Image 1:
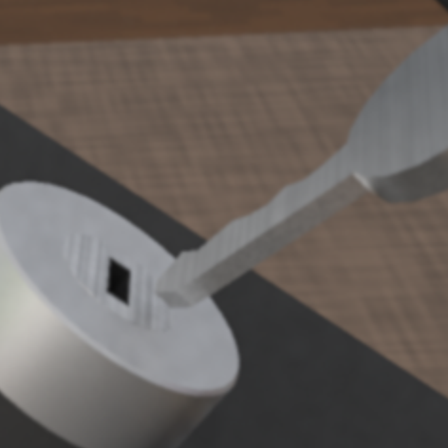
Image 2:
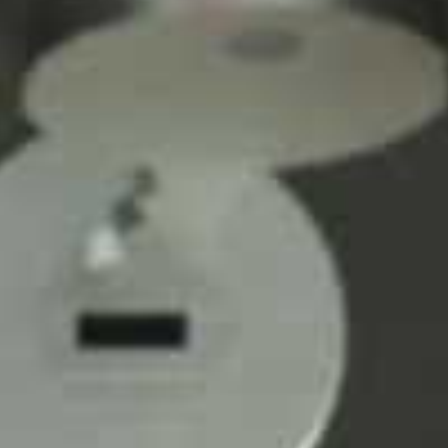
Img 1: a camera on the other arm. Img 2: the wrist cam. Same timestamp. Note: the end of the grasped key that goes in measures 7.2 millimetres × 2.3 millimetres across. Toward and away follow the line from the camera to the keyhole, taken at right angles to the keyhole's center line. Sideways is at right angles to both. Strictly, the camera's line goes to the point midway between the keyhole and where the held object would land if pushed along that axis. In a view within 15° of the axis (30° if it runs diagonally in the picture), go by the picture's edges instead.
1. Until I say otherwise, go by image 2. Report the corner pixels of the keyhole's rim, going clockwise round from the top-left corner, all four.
[76, 311], [188, 311], [188, 350], [77, 350]
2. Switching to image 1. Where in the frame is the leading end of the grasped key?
[163, 294]
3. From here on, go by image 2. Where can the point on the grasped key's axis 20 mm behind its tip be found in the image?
[187, 161]
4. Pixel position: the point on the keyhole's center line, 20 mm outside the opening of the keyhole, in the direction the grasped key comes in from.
[147, 308]
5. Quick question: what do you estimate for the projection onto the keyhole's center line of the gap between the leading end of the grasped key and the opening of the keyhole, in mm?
1.4
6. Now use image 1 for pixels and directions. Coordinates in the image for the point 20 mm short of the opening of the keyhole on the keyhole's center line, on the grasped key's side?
[247, 127]
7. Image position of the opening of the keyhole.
[118, 281]
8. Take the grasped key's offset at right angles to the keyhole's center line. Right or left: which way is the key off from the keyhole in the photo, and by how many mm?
Right, 4.0 mm
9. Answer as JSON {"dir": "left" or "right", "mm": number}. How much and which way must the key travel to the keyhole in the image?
{"dir": "left", "mm": 4.0}
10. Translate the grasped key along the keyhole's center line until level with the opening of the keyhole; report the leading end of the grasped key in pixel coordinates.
[154, 304]
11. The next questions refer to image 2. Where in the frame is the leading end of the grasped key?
[133, 266]
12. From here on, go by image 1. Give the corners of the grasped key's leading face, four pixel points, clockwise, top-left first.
[156, 280], [172, 296], [170, 308], [154, 292]
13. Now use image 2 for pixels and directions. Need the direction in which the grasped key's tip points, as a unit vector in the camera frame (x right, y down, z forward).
[-0.20, 0.19, 0.96]
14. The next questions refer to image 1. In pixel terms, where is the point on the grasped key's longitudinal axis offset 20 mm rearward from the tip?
[331, 182]
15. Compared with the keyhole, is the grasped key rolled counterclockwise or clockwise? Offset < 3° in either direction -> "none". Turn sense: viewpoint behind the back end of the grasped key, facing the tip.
none
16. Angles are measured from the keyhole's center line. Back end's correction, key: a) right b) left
b
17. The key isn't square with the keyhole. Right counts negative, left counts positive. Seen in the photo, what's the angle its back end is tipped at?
-14°
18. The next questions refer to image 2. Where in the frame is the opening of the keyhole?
[132, 331]
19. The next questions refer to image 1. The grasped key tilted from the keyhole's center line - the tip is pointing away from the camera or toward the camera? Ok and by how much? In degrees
3° away
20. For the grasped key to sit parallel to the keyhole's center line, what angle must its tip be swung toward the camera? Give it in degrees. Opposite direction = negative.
3
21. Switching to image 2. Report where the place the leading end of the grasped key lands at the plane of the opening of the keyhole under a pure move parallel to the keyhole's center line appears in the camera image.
[132, 268]
